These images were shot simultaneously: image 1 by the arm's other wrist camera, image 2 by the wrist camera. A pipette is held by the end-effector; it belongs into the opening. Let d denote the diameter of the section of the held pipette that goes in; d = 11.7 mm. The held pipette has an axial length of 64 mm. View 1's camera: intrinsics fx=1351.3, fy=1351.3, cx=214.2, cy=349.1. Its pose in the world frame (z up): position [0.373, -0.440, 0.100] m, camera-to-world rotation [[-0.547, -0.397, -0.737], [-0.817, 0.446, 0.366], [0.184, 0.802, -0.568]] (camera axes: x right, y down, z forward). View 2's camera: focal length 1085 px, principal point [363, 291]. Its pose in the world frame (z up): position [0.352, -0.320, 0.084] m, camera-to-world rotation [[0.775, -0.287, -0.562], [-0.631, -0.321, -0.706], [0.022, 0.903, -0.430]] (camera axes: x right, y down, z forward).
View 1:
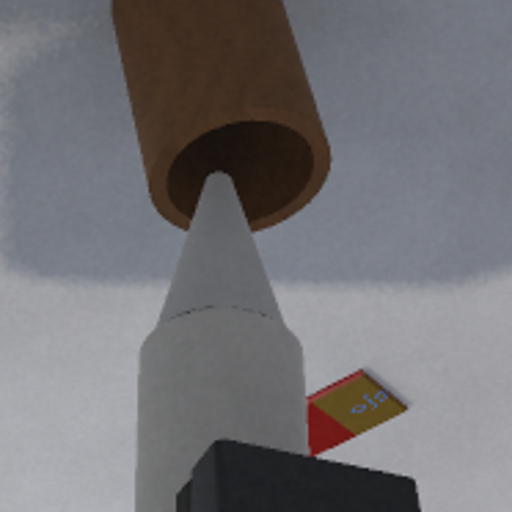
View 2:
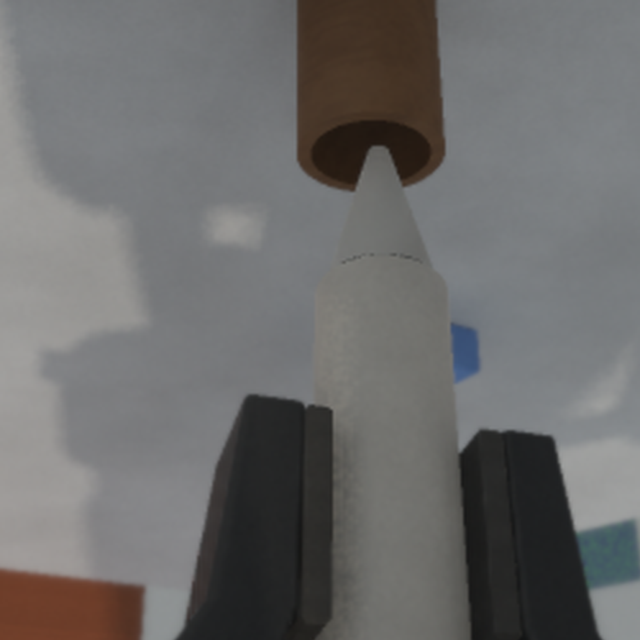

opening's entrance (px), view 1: [240, 175]
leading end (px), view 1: [218, 181]
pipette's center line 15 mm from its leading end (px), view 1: [220, 313]
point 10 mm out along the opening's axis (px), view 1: [262, 258]
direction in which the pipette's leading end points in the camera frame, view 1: [-0.01, -0.81, 0.58]
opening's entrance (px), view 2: [371, 154]
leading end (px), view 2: [378, 152]
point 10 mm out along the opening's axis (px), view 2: [373, 231]
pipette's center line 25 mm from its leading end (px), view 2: [382, 339]
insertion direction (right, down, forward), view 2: [-0.02, -0.90, 0.43]
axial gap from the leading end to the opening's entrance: 1.3 mm
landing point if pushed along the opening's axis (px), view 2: [378, 143]
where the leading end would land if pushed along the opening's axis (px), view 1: [216, 170]

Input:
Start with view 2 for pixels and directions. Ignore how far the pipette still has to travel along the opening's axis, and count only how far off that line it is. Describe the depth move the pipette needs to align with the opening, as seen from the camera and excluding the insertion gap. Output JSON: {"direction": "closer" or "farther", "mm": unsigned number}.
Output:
{"direction": "farther", "mm": 2.3}

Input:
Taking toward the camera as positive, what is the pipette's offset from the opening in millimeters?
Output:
2.3 mm

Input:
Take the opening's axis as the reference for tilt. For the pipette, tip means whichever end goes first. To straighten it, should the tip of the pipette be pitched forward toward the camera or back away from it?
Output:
The tip should be pitched forward toward the camera.

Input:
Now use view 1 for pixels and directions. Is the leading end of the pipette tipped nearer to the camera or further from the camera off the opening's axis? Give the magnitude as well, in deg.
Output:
2.0° further

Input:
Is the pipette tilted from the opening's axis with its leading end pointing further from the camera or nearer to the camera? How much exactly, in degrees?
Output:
2.0° further
